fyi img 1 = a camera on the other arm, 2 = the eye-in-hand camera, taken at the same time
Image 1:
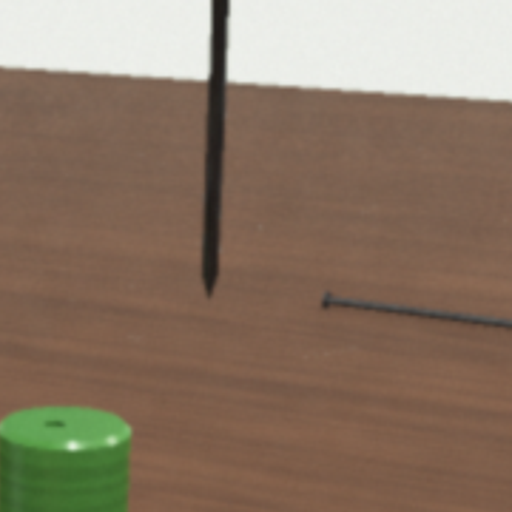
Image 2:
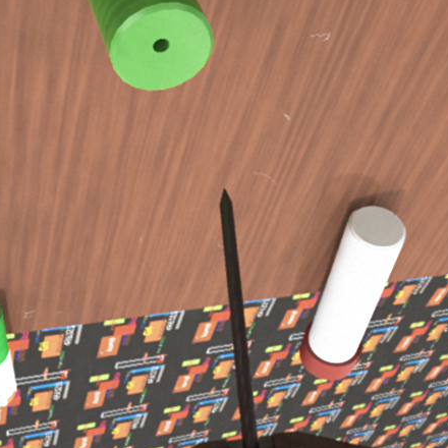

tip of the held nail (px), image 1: [209, 297]
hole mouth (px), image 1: [54, 424]
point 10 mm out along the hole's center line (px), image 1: [55, 358]
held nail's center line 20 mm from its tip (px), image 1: [214, 166]
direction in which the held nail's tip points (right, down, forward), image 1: [0.03, 0.80, 0.60]
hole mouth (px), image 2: [161, 45]
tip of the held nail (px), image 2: [224, 189]
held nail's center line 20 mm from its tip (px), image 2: [233, 276]
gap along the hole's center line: 18.9 mm
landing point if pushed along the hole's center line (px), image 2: [195, 122]
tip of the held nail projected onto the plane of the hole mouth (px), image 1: [202, 423]
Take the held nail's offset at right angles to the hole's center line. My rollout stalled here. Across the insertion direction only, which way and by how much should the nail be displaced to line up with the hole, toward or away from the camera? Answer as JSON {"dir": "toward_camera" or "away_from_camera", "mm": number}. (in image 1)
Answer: {"dir": "toward_camera", "mm": 3.0}
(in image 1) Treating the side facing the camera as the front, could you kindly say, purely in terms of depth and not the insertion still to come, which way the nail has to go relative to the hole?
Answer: Toward the front
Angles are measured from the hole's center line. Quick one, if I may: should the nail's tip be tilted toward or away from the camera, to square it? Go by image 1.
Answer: Toward
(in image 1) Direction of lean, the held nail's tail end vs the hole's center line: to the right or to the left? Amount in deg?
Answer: 1° left
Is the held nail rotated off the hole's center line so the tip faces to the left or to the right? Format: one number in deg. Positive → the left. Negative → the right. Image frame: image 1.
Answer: -1
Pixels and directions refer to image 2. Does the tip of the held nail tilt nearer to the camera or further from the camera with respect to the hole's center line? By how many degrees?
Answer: 3° further
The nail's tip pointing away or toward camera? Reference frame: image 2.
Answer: away
